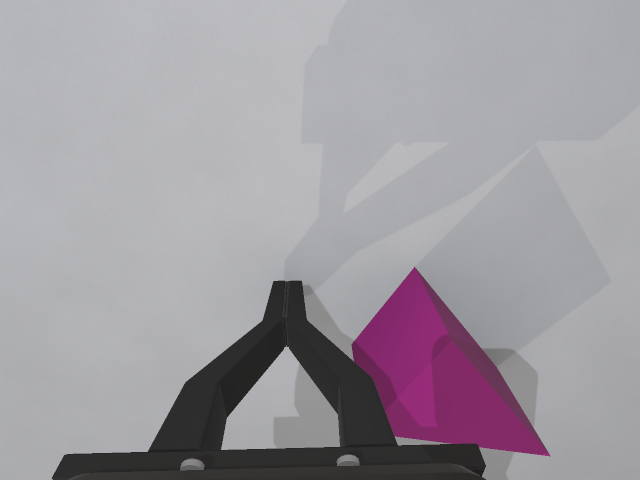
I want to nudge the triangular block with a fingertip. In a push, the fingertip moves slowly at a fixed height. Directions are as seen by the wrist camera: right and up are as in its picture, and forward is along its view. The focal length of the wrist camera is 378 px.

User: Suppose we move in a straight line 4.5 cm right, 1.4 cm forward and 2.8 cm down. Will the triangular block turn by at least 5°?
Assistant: Yes
